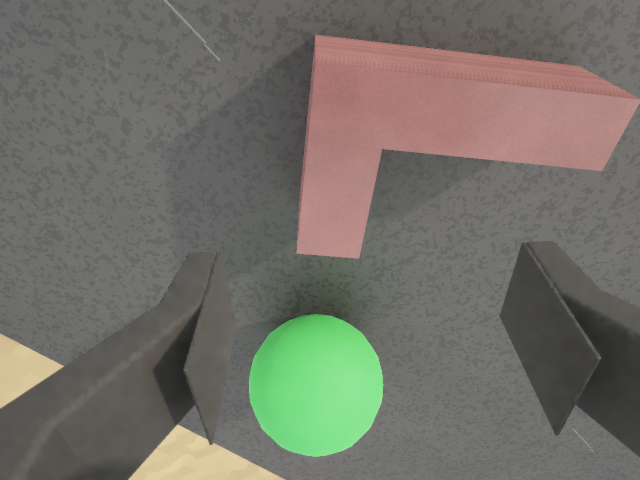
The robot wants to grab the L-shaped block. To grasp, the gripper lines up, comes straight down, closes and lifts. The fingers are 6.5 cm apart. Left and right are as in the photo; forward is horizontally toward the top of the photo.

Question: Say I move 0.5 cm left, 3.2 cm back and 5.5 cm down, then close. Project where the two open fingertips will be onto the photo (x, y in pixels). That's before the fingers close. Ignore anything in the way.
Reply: (248, 252) and (420, 247)

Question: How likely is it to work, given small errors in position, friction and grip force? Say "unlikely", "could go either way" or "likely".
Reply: likely
